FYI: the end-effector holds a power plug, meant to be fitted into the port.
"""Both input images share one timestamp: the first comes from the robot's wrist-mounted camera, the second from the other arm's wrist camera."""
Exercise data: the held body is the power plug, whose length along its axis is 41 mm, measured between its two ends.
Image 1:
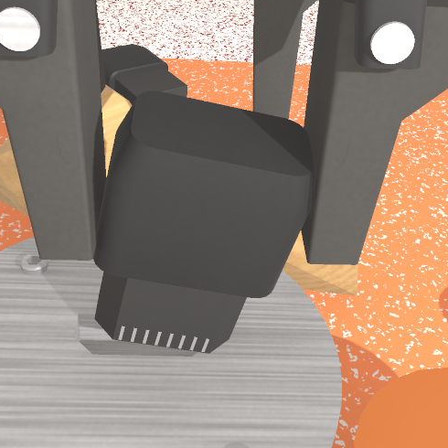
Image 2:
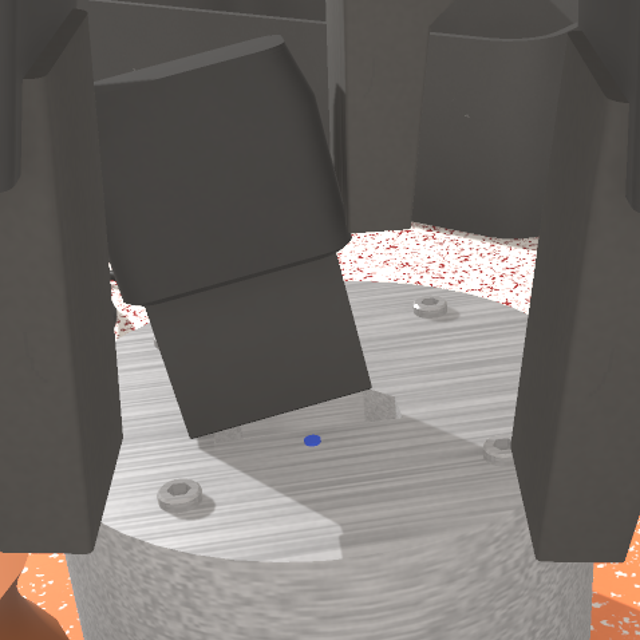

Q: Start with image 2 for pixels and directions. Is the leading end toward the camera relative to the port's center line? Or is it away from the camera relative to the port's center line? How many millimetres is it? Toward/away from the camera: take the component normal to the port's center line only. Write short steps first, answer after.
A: Image 2: leading end at (279, 400), port at (305, 412)
Image 1: leading end at (163, 325), port at (144, 334)
Let g be the gap along the axis, d the offset away from image 2's camera, and s the offset to the right in image 2
s ≈ -3.0 mm
In image 2 it looks 1.7 mm out along the axis: 0.87 g + 0.5 d + 0.01 s = 1.7
In image 1 it looks 1.3 mm out along the axis: 0.68 g - 0.73 d + 0.08 s = 1.3
Solving: g = 2.1 mm, d = -0.2 mm
So: Toward, 0.2 mm
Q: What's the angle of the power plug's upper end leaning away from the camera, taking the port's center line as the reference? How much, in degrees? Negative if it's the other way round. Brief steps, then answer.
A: If it were straight, the power plug would be seen about 61° from end-on
It's seen about 67° from end-on
Its upper end leans 67 - 61 = 6° away from the camera, so its leading end points toward the camera
So: +6
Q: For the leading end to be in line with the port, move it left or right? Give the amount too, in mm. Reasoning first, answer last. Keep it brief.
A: Leading end at (279, 400), port at (305, 412)
Gap along the axis ≈ 2.1 mm
Pushed straight in, it lands at (281, 415)
Its miss has a component of 24.4 px left
Scale that way ≈ 8.13 px/mm
Offset = 24.4 / 8.13 = 3.0 mm
So: Right, 3.0 mm
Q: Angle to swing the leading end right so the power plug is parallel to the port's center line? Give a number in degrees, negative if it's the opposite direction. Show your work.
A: Leading end at (279, 400)
30 mm back along its center line: (207, 164)
If it were straight, that would be at (254, 163)
The difference has a component of 47.2 px left
At about 9.07 px/mm, that's 47.2 / 9.07 = 5.2 mm
Its upper end leans asin(5.2 / 30) = 10° that way, so its leading end points right
So: -10
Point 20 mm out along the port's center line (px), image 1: (146, 241)
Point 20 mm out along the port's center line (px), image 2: (291, 262)
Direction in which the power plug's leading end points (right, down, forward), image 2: [0.23, 0.88, 0.41]
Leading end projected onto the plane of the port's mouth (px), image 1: (162, 334)
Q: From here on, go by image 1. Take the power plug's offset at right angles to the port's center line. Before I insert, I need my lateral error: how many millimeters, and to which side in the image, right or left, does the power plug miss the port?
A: 3.0 mm, right
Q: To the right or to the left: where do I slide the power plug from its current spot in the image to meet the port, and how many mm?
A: To the left, 3.0 mm
